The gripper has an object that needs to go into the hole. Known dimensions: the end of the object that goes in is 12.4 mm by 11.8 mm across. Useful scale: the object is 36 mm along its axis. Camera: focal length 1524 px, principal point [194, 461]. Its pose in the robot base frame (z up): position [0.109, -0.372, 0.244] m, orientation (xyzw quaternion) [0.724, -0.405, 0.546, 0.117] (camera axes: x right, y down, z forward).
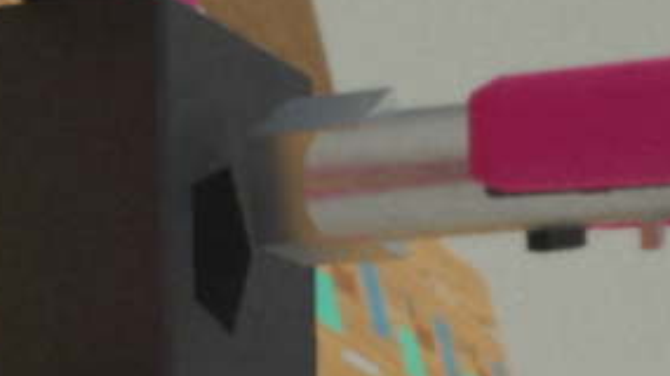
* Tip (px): [277, 186]
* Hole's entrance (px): [220, 248]
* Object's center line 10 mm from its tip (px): [406, 175]
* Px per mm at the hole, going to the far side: 4.9
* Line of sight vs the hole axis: 69 degrees
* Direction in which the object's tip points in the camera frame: [-0.88, 0.00, 0.47]
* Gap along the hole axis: 3.5 mm
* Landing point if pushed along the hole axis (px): [233, 189]

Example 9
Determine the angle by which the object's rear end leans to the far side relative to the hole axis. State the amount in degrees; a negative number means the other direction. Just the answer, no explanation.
-6

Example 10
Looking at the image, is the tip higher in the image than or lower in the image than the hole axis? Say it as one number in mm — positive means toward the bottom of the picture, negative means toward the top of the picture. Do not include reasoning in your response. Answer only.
-4.2

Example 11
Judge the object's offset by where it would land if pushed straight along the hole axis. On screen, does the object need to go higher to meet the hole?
No

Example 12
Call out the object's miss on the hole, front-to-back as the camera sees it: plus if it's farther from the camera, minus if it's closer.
+3.4 mm

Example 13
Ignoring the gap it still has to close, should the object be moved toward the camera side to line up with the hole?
Yes

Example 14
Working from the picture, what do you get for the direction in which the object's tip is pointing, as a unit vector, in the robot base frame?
[0.26, 0.12, -0.96]

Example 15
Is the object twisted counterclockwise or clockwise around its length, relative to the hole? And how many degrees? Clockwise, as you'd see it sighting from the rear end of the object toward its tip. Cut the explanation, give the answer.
Counterclockwise, 11 degrees

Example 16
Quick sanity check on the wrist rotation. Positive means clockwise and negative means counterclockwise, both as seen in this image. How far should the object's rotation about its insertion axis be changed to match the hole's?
11°

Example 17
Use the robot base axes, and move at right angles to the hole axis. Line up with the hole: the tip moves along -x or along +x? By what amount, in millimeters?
-x, 5.1 mm

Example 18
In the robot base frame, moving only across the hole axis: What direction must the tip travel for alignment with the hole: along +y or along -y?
-y

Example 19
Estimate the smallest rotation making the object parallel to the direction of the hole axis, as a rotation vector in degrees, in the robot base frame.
[4, 4, 2]

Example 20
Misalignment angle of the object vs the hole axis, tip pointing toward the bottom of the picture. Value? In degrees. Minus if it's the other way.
1
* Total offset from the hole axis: 5.4 mm
